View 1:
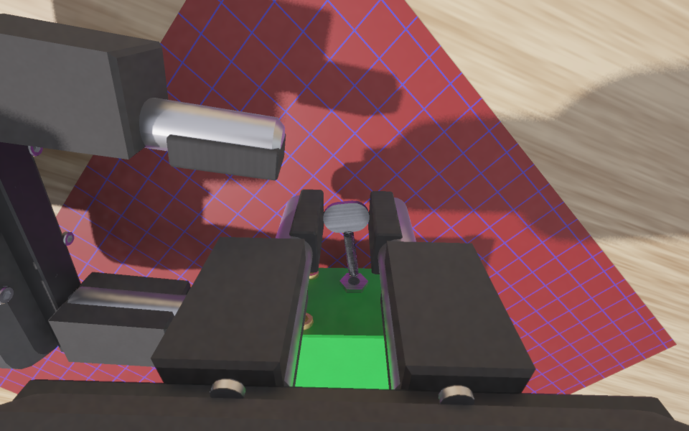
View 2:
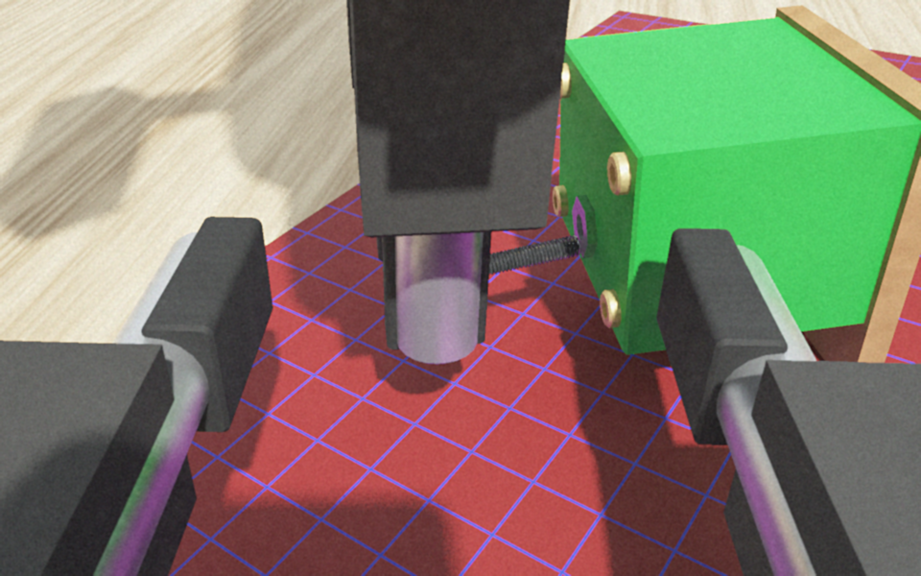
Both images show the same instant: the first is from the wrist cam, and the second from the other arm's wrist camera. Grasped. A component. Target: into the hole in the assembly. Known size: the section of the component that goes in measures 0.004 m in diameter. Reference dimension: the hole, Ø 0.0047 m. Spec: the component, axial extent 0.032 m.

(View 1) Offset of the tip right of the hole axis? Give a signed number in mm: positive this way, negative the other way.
0
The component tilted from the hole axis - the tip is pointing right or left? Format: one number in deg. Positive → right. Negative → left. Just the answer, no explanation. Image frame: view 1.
8
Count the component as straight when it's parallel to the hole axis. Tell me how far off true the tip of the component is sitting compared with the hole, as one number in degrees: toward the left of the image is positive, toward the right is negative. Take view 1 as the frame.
-8°
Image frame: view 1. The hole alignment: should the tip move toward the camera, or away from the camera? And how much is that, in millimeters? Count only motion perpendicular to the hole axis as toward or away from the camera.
4 mm toward
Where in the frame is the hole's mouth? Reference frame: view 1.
(353, 280)
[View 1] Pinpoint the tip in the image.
(353, 273)
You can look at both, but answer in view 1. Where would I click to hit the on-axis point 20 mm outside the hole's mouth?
(355, 237)
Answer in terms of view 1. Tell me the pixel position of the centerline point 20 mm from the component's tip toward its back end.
(348, 230)
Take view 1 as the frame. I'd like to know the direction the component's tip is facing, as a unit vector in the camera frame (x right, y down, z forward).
[0.12, 0.88, 0.46]
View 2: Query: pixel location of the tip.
(576, 245)
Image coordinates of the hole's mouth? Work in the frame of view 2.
(579, 227)
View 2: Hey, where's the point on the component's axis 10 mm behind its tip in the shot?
(524, 256)
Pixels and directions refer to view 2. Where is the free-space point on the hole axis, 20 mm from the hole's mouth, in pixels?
(467, 241)
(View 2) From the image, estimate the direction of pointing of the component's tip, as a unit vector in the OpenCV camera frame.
[0.96, -0.21, 0.18]
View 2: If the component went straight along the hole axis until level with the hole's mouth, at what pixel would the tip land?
(579, 245)
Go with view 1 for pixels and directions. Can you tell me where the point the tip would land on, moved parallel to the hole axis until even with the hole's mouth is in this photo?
(353, 274)
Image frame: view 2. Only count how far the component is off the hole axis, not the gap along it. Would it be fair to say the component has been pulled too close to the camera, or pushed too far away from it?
pushed
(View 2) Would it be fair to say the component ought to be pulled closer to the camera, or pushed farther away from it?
pulled
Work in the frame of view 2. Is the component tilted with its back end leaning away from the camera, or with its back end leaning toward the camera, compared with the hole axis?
toward
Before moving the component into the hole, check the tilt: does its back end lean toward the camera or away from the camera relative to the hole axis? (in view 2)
toward
